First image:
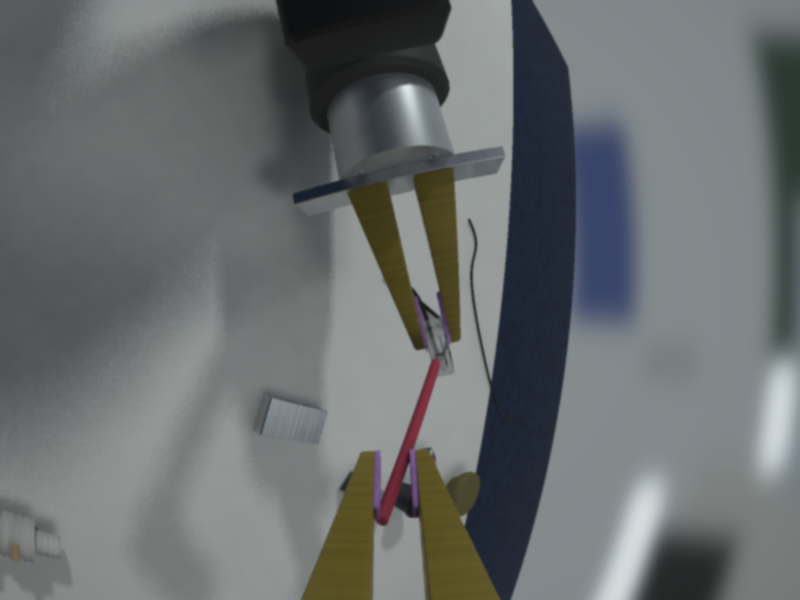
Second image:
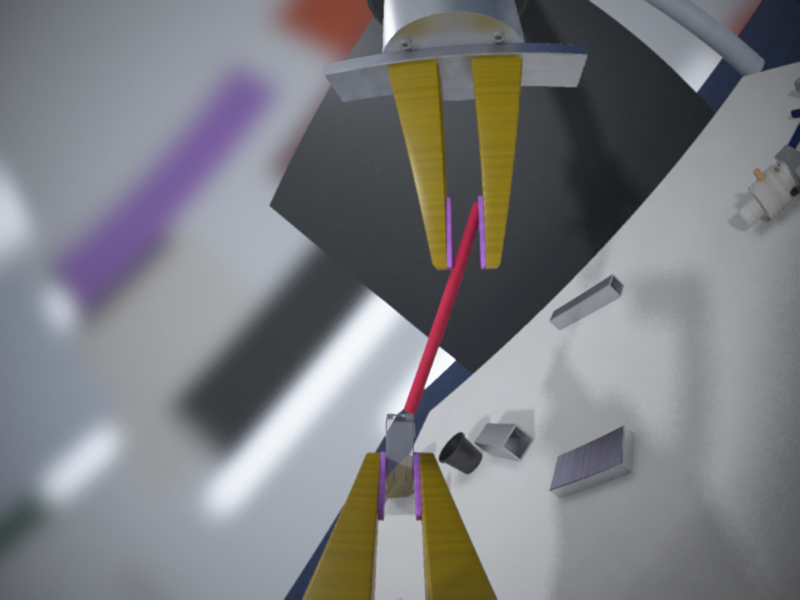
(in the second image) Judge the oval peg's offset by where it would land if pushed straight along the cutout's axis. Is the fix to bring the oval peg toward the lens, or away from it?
Away from the lens, 2.5 mm.
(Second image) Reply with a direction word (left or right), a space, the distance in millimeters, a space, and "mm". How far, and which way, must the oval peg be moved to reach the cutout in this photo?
left 3.0 mm
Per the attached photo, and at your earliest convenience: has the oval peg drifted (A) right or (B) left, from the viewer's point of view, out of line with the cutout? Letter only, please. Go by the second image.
A
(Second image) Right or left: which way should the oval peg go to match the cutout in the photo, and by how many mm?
Left, 3.0 mm
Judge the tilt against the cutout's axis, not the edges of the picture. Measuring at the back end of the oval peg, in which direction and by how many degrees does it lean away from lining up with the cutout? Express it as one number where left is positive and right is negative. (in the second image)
-20°
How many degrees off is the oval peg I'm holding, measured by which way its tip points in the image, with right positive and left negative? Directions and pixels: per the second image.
-20°
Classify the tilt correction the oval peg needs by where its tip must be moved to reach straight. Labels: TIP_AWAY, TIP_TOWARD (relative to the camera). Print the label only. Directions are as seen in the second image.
TIP_AWAY
